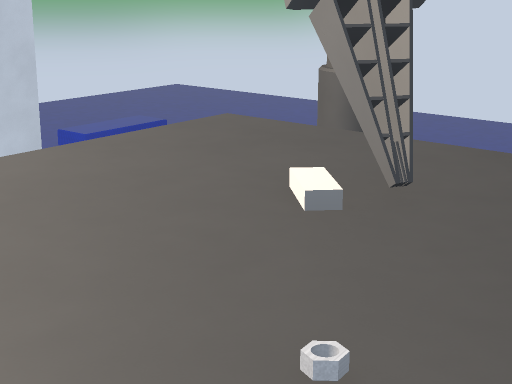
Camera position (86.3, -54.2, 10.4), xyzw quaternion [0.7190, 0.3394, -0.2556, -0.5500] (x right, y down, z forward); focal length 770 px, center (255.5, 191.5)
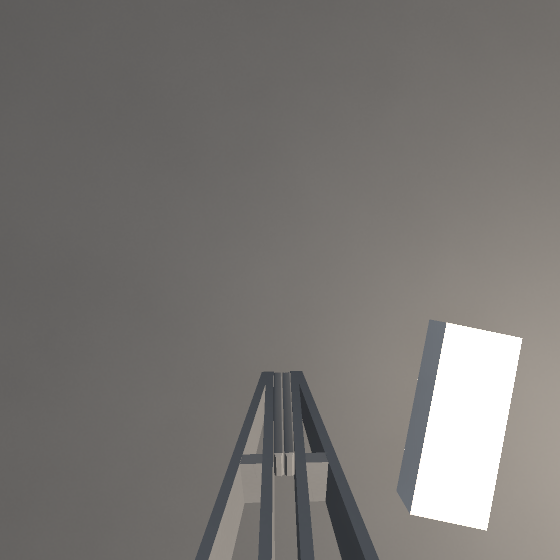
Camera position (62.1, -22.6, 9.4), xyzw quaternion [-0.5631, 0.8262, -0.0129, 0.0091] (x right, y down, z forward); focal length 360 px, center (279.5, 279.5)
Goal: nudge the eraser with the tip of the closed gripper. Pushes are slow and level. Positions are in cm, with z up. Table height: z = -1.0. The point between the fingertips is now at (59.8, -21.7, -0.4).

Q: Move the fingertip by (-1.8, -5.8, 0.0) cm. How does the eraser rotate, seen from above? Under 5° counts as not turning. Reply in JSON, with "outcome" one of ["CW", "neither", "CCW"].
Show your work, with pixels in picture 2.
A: The push goes from (282, 381) to (504, 365).
In picture 2, it goes mostly right.
The center of mass is at (456, 418).
The push's line passes above the center of mass.
Pushing right, above the center of mass, turns it clockwise.
Answer: {"outcome": "CW"}
